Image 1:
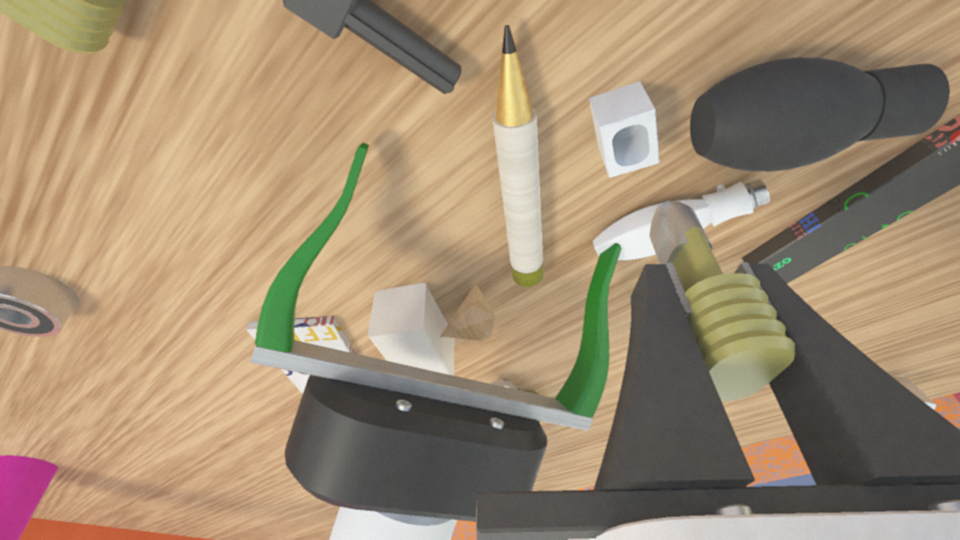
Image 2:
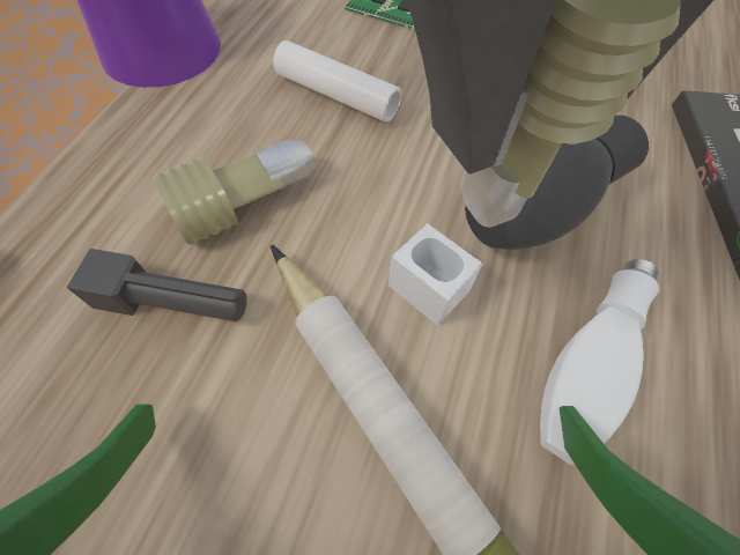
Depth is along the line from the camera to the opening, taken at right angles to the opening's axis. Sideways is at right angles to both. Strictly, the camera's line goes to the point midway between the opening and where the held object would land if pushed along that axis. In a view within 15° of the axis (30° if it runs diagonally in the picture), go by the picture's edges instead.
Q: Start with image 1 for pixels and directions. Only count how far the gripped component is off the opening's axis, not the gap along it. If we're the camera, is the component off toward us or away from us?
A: away from us

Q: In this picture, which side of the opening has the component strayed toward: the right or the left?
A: It has strayed toward the right.

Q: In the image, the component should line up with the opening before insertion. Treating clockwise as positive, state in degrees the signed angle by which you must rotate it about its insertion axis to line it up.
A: -22°
